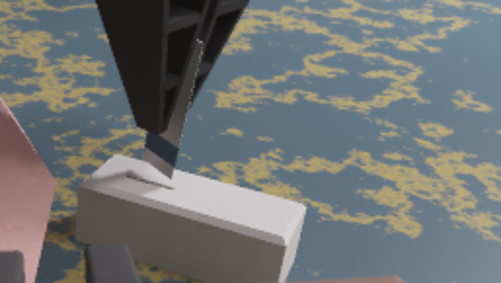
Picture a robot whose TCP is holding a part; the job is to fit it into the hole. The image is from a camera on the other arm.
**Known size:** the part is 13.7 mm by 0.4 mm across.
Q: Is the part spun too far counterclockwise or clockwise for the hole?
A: Clockwise
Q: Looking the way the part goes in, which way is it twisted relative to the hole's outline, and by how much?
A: Clockwise, 29°
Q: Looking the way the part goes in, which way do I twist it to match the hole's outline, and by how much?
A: Counterclockwise, 29°
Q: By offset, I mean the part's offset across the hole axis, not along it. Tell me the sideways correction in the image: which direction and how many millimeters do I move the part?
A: Left, 1.6 mm
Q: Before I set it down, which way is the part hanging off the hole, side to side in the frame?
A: Right
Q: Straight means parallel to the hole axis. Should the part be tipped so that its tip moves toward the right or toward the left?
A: Its tip should move toward the right.
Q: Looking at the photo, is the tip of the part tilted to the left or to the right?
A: To the left.
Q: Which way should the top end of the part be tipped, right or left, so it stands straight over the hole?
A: It should be tipped left.
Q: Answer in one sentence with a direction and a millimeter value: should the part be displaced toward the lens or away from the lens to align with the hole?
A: It should be displaced 3.9 mm toward the lens.
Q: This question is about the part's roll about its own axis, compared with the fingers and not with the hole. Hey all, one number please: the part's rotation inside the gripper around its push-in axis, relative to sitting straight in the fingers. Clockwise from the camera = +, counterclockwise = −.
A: 17°
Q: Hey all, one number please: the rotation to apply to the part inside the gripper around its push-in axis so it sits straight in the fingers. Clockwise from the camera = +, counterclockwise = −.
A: -17°
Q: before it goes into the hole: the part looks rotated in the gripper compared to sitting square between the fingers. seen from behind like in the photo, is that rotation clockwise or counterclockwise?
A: clockwise
